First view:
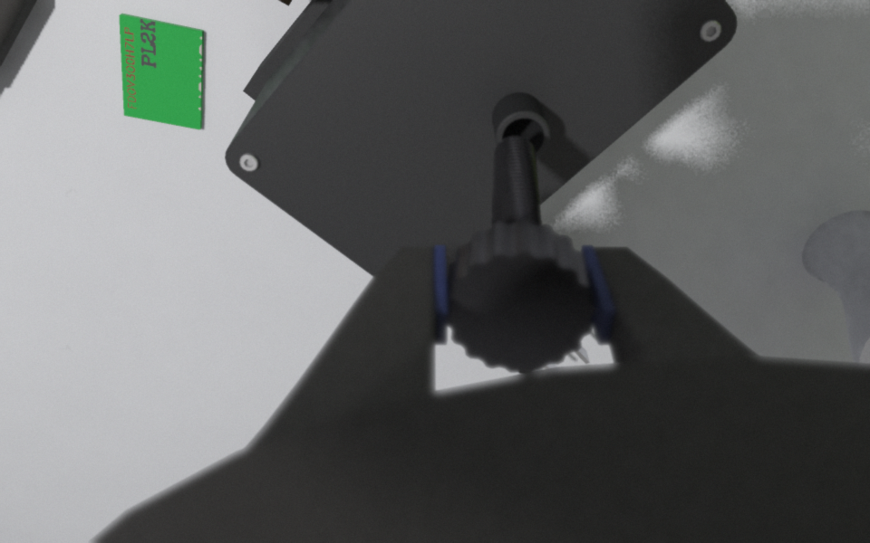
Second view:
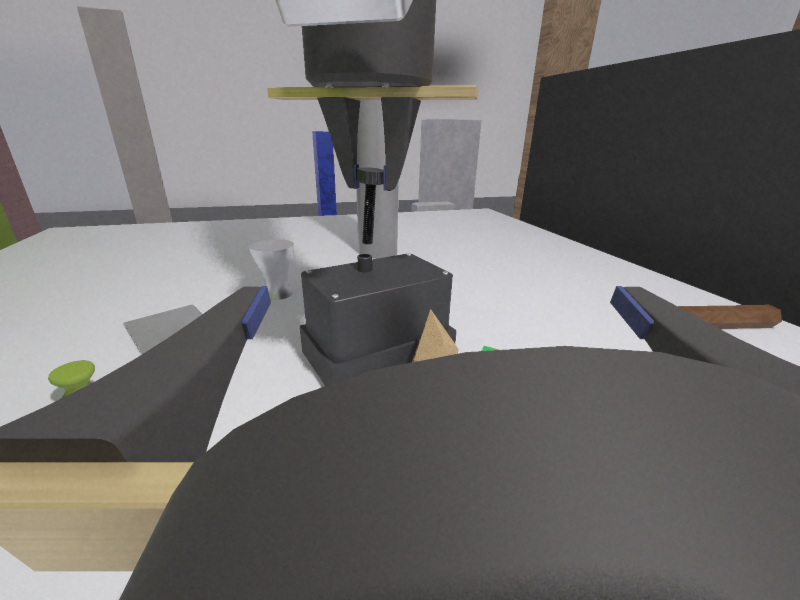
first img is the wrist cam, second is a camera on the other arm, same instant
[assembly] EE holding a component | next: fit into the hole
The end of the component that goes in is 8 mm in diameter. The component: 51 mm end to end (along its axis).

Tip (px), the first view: (514, 154)
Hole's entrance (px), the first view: (523, 138)
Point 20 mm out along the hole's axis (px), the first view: (534, 183)
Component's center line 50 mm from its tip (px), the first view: (518, 311)
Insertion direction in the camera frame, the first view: [0.00, -0.57, 0.82]
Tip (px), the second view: (367, 243)
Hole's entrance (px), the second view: (364, 255)
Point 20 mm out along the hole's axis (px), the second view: (364, 229)
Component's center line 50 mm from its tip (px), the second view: (371, 171)
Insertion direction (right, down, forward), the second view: [-0.02, 0.91, 0.42]
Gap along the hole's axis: 10.4 mm
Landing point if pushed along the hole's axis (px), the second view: (367, 256)
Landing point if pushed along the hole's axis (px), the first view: (509, 132)

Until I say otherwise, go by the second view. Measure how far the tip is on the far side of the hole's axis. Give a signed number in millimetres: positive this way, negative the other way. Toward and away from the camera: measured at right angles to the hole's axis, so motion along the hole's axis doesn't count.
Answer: -2.1

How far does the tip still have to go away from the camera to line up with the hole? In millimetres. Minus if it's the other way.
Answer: 2.1

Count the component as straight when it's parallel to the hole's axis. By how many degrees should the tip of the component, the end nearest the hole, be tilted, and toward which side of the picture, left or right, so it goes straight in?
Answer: 4° to the right

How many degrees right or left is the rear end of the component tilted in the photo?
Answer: 4° right.

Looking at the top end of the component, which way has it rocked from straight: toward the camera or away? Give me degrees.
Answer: Toward the camera, 3°

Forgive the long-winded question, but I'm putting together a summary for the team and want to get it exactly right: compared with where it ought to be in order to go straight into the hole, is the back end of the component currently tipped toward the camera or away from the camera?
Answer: Toward

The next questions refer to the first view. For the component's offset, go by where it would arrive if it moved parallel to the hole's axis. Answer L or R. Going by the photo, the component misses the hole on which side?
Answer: L
